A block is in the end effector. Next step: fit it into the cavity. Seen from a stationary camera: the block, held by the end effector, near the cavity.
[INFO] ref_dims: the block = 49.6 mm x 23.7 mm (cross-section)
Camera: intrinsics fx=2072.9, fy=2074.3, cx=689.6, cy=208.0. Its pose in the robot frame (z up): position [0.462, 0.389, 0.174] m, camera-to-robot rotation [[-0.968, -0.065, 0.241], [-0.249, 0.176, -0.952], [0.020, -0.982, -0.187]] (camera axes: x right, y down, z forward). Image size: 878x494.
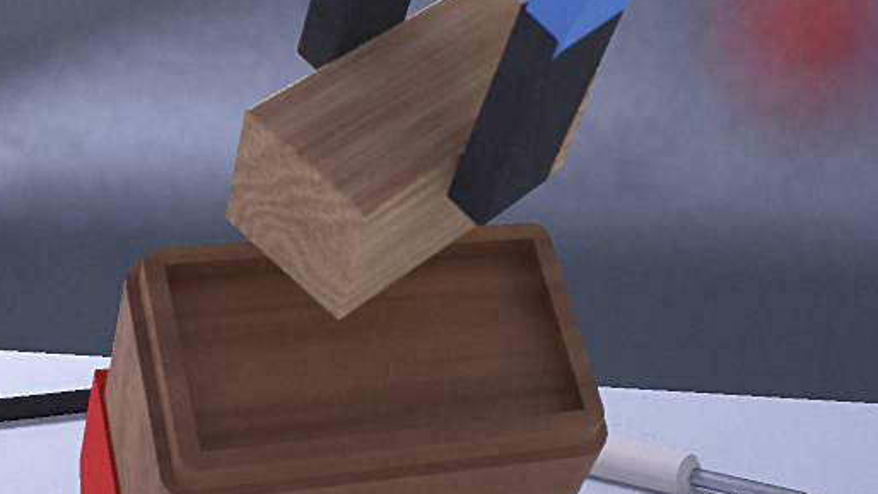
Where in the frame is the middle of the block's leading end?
(400, 191)

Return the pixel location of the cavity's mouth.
(377, 337)

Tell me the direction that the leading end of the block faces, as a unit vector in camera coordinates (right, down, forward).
[-0.28, 0.64, 0.71]

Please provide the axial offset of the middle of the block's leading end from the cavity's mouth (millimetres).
8 mm

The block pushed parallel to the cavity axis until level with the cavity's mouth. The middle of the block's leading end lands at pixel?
(390, 223)

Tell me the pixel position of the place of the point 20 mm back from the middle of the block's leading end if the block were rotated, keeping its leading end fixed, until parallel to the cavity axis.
(428, 110)

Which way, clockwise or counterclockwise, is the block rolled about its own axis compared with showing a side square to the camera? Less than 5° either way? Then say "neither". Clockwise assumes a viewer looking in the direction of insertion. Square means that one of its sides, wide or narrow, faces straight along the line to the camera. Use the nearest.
clockwise

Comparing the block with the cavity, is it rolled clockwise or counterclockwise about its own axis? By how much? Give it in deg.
counterclockwise, 32°

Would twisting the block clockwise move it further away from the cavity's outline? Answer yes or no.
No

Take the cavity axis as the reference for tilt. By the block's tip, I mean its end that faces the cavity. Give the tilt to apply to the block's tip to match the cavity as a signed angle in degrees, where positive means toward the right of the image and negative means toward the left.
-2°

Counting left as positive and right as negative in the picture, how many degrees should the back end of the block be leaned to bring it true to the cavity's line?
-2°

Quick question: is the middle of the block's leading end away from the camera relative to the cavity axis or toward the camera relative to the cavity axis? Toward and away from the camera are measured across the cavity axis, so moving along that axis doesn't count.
away

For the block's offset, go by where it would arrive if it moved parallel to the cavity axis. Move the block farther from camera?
No

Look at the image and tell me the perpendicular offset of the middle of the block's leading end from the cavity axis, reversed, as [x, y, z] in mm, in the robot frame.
[-4.3, 15.6, -14.2]

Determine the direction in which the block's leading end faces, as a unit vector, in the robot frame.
[0.40, -0.49, -0.77]

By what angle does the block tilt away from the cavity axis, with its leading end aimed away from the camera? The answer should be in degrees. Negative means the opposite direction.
-4

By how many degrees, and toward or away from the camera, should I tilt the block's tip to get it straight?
4 degrees, away from the camera.

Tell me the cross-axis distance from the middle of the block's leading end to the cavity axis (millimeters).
21 mm
